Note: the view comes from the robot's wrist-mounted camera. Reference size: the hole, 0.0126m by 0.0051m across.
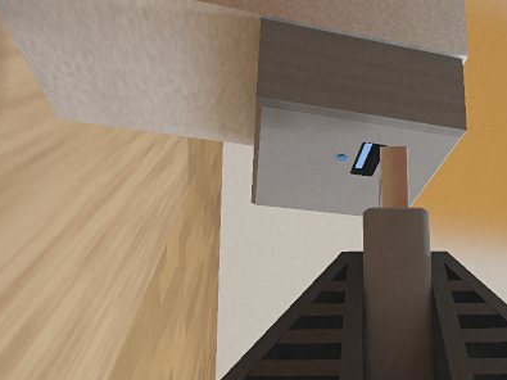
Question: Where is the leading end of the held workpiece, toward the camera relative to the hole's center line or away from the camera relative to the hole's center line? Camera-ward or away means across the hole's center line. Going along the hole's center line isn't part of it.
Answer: toward
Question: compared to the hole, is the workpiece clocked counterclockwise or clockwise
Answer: counterclockwise
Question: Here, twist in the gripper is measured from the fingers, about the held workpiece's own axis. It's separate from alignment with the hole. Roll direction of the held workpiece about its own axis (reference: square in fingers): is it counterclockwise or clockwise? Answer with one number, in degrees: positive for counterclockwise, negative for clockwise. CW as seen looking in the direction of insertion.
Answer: 0
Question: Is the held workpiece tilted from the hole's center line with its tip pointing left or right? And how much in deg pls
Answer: 0 degrees
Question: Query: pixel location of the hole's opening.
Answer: (367, 160)
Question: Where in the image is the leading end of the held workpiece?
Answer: (392, 165)
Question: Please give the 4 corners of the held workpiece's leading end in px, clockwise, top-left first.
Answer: (380, 145), (407, 145), (403, 182), (379, 182)
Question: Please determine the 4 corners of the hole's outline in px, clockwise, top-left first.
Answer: (362, 141), (387, 145), (372, 176), (349, 173)
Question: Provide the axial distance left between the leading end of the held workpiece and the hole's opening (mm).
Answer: 9.6
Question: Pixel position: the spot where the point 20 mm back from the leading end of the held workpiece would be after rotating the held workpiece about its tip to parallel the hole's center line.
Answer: (394, 274)
